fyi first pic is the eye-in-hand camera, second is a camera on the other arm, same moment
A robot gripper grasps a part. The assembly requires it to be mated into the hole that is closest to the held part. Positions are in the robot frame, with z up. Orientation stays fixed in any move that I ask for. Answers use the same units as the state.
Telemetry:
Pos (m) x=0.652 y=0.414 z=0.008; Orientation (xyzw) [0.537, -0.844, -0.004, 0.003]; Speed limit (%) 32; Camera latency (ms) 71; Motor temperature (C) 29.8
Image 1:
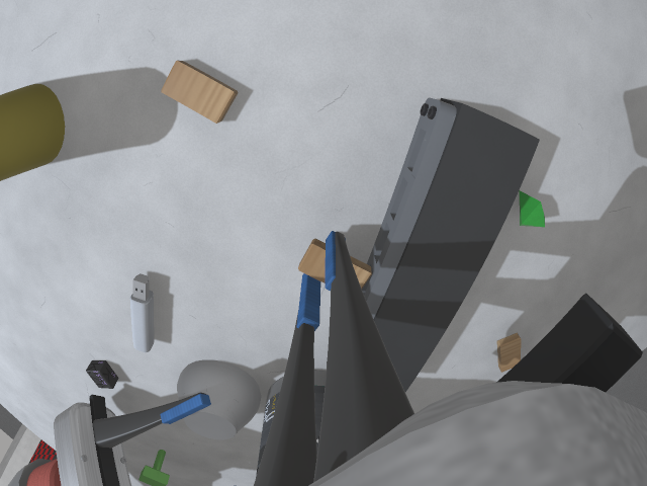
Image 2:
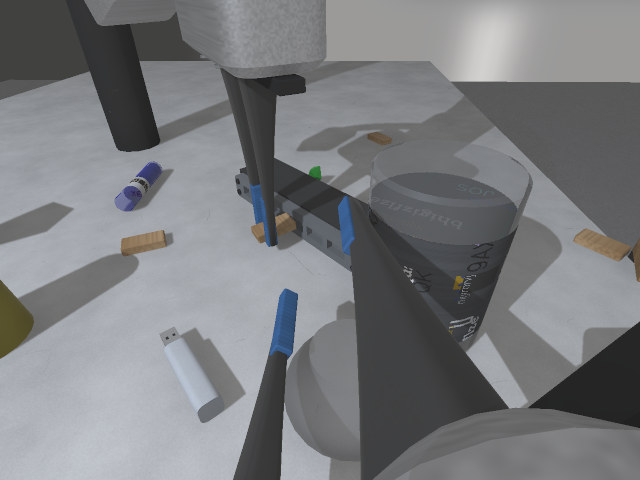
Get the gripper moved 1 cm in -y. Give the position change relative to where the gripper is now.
x=0.000 y=-0.010 z=0.000
